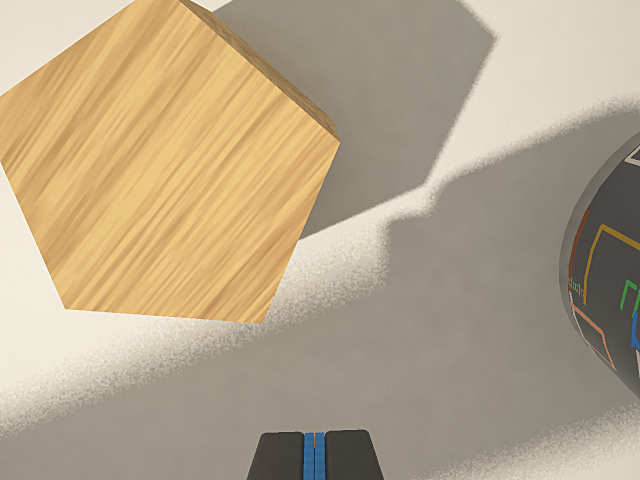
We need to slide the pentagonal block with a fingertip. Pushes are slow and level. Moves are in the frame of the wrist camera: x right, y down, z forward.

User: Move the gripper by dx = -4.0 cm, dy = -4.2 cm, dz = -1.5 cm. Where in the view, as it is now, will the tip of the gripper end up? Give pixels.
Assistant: (88, 256)

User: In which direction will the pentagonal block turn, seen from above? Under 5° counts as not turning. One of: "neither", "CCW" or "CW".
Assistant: CW

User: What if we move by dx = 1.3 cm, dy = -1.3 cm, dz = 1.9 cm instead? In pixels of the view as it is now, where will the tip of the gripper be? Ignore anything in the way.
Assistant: (369, 372)
